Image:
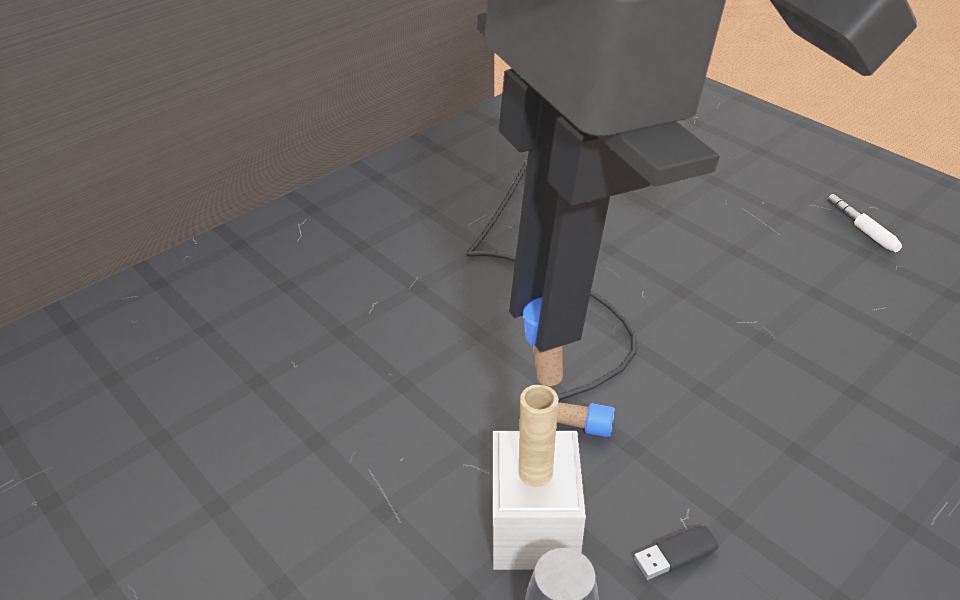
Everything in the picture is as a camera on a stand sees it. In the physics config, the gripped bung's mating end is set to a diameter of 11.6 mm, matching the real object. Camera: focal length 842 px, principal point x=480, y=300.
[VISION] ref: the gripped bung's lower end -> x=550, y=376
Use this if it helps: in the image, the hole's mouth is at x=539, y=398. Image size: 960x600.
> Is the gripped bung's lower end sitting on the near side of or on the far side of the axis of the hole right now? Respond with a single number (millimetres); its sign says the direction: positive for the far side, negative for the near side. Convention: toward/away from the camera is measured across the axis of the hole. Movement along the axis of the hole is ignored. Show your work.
Tip at x=550, y=376, hole at x=539, y=398
Gap along the axis ≈ 10.5 mm
Pushed straight in, it lands at x=548, y=393
Its miss has a component of 5.0 px to the far side
Scale that way ≈ 1.82 px/mm
Offset = 5.0 / 1.82 = 2.7 mm
So: 2.7
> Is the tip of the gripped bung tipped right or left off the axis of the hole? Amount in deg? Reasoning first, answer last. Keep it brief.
Tip at x=550, y=376
10 mm back along its center line: x=548, y=359
If it were straight, that would be at x=551, y=358
The difference has a component of 2.4 px left
At about 2.53 px/mm, that's 2.4 / 2.53 = 0.9 mm
Its upper end leans asin(0.9 / 10) = 5° that way, so its tip points right
So: right, 5 deg
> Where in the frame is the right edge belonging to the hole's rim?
x=554, y=399
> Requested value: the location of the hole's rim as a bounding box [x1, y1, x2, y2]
[524, 387, 554, 409]
